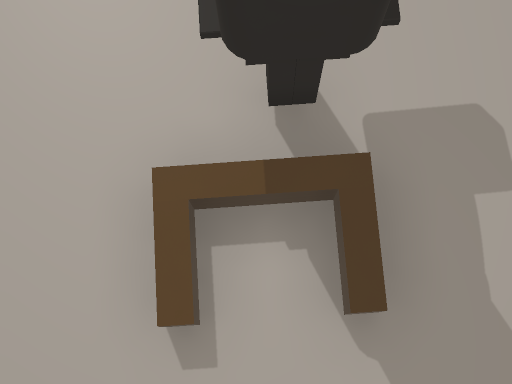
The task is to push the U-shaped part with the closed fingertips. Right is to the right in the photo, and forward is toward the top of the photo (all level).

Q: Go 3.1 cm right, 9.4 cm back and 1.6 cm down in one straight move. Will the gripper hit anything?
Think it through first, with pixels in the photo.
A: Path of the gripper's tip: (290, 89) to (346, 256)
Height above the table: 1.1 cm to -0.5 cm
After 3.8 cm, a finger hits the U-shaped part at (336, 166).
Answer: Yes
